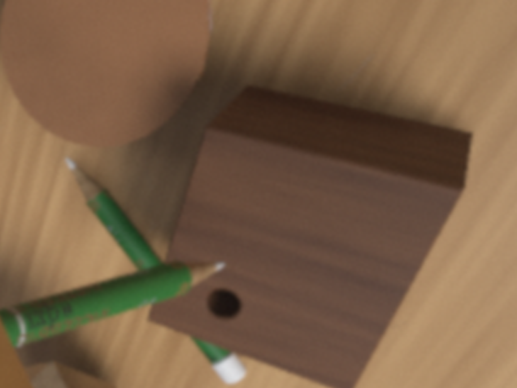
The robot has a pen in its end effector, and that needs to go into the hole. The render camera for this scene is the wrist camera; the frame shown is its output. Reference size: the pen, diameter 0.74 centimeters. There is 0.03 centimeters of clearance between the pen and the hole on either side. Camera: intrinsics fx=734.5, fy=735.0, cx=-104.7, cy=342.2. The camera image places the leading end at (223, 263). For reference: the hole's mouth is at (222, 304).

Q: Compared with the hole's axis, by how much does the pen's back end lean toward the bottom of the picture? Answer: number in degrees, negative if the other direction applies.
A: -3
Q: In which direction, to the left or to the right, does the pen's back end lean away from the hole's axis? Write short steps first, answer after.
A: Leading end at (223, 263)
50 mm back along its center line: (46, 316)
If it were straight, that would be at (145, 382)
The difference has a component of 118.1 px to the left
At about 5.56 px/mm, that's 118.1 / 5.56 = 21.2 mm
Its back end leans asin(21.2 / 50) = 25° that way, so its leading end points to the right
=> Left
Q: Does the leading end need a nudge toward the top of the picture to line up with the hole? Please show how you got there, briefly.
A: Leading end at (223, 263), hole at (222, 304)
Gap along the axis ≈ 14.4 mm
Pushed straight in, it lands at (240, 238)
Its miss has a component of 68.1 px toward the top of the picture
Scale that way ≈ 3.81 px/mm
Offset = 68.1 / 3.81 = 17.9 mm
=> No
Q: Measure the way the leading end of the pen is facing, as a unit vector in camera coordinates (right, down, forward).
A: [0.86, -0.24, 0.44]
